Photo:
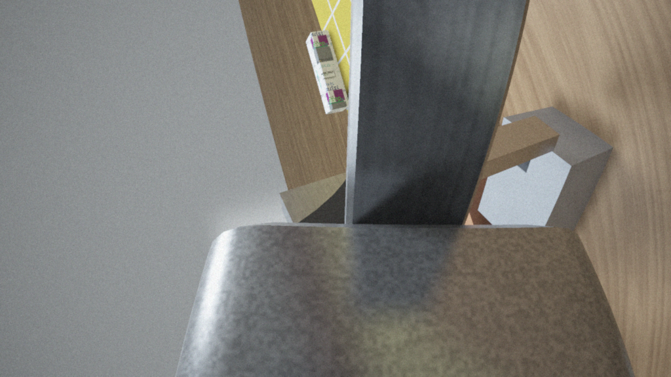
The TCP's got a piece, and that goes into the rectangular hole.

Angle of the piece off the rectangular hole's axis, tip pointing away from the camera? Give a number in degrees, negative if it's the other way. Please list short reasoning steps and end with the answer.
If it were straight, the piece would be seen about 39° from end-on
It's seen about 40° from end-on
Its tail end leans 40 - 39 = 1° away from the camera, so its tip points toward the camera
Final answer: -1
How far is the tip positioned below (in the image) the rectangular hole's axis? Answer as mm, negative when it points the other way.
-5.1
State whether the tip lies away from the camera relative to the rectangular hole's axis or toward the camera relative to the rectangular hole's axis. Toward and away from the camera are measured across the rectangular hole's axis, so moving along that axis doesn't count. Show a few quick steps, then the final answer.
Tip at [544, 132], rectangular hole at [517, 155]
Gap along the axis ≈ 8.2 mm
Pushed straight in, it lands at [557, 129]
Its miss has a component of 45.7 px toward the camera
Scale that way ≈ 1.86 px/mm
Offset = 45.7 / 1.86 = 24.6 mm
Final answer: Toward
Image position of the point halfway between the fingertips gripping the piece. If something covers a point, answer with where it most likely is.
[361, 187]
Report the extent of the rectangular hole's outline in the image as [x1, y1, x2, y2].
[504, 138, 531, 173]
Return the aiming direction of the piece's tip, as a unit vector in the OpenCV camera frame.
[0.92, -0.29, 0.27]
